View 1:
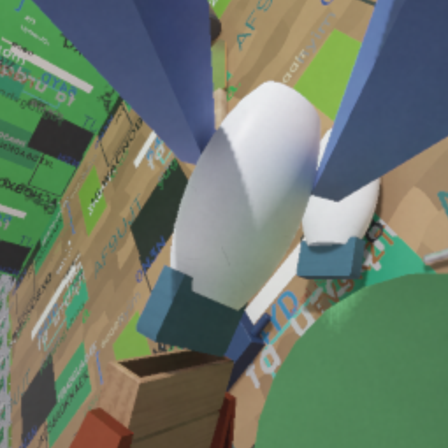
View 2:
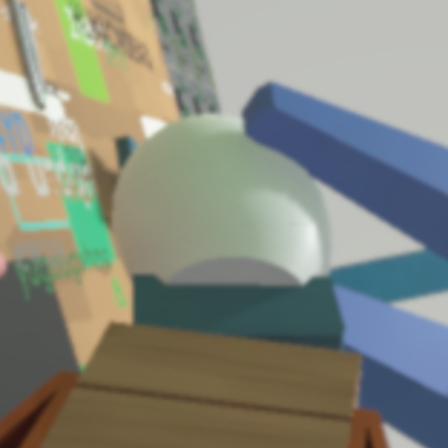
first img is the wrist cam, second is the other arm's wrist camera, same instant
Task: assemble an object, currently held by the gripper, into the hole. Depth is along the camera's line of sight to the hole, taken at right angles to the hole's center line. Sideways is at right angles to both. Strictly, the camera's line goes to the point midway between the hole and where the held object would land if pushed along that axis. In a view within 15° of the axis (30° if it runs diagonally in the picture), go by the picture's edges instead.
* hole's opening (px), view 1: (177, 360)
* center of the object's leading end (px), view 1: (183, 345)
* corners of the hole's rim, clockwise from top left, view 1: (117, 362), (206, 347), (227, 359), (140, 377)
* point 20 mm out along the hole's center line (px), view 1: (197, 288)
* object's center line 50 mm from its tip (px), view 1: (260, 175)
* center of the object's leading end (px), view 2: (242, 353)
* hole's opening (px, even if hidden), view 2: (237, 368)
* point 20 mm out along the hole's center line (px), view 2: (260, 299)
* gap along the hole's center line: 4.5 mm
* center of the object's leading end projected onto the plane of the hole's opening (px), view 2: (237, 370)
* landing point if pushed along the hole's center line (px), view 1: (178, 360)
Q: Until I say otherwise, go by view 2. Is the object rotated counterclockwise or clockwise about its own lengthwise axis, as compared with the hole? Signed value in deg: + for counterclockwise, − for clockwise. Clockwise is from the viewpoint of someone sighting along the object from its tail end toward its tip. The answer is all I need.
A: 1
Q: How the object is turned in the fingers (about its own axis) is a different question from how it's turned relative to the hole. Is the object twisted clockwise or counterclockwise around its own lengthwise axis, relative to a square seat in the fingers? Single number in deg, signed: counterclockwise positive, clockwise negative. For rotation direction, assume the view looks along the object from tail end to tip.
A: -29
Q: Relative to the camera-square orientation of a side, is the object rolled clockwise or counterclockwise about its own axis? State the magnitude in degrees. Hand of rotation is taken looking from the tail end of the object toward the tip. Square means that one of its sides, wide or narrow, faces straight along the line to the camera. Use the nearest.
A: counterclockwise, 7°
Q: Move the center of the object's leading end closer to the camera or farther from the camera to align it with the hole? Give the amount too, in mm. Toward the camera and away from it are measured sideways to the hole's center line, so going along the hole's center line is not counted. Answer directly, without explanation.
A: closer, 0.3 mm
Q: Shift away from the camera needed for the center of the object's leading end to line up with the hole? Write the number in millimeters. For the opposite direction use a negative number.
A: -0.3
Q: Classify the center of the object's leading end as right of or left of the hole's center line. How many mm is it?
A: 0.0 mm
